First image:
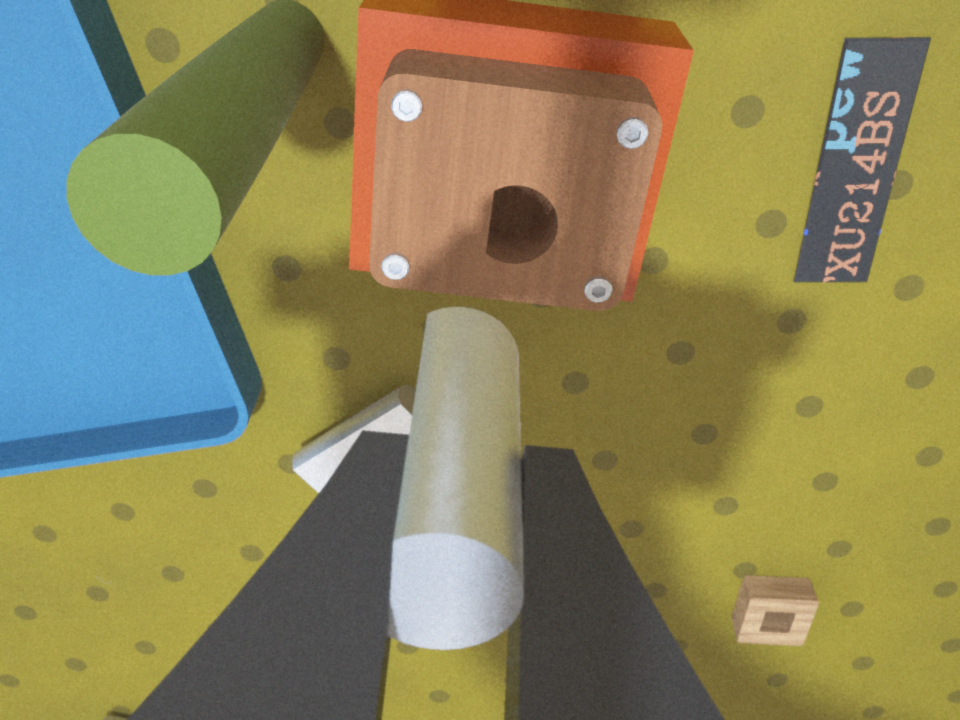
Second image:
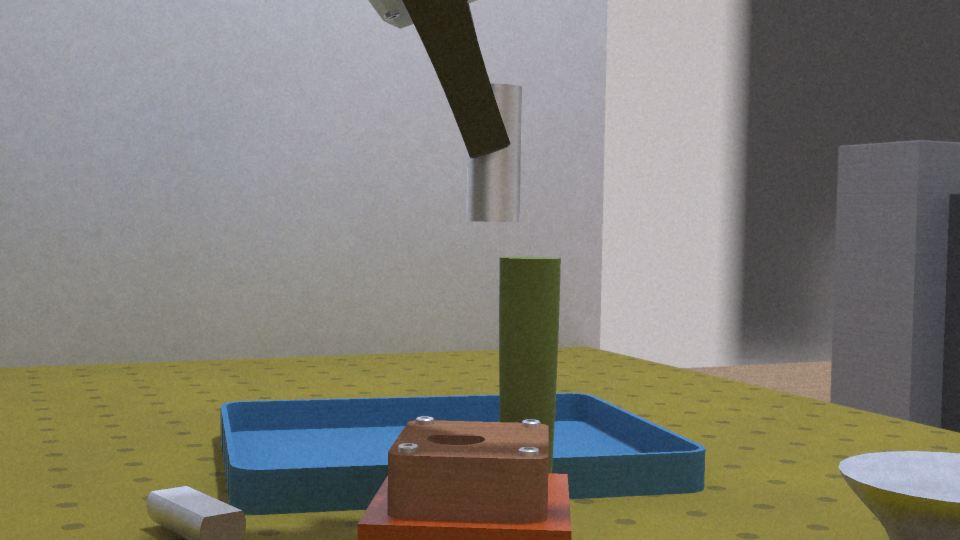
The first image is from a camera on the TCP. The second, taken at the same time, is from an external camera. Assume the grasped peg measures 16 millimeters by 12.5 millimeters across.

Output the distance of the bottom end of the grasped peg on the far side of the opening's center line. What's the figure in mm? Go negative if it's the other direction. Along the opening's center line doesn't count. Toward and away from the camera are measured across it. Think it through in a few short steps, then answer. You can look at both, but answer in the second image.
The second image: tip at (493, 221), opening at (456, 438)
The first image: tip at (458, 359), opening at (515, 225)
Let g be the gap along the axis, d the offset away from the second image's camera, and s the offset to the right in the second image
s ≈ 9.9 mm
In the second image it looks 64.4 mm out along the axis: 0.98 g + 0.2 d = 64.4
In the first image it looks -7.8 mm across the axis (right is positive): -1.0 d + 0.09 s = -7.8
Solving: g = 63.9 mm, d = 8.7 mm
Answer: 8.7
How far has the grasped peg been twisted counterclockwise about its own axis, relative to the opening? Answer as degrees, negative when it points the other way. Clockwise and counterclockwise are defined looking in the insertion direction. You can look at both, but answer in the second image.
1
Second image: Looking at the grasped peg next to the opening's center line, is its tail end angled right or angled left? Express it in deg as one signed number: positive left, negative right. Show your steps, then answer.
Tip at (493, 221)
30 mm back along its center line: (494, 120)
If it were straight, that would be at (494, 120)
The difference has a component of 0.0 px left
At about 3.36 px/mm, that's 0.0 / 3.36 = 0.0 mm
Its tail end leans asin(0.0 / 30) = 0° that way
Answer: 0
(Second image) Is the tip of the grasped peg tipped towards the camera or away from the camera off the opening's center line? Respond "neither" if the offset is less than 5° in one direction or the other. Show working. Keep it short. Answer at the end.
If it were straight, the grasped peg would be seen about 90° from end-on
It's seen about 90° from end-on
Its tail end leans 90 - 90 = 0°
Answer: neither
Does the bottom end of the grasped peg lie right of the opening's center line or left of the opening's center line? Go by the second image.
right
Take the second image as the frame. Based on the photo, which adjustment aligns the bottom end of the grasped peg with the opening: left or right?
left
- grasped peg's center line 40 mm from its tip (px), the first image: (438, 594)
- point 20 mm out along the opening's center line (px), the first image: (516, 272)
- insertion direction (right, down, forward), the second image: [-0.02, 1.00, 0.05]
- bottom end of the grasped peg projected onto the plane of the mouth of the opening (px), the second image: (489, 433)
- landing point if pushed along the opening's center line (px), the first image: (474, 176)
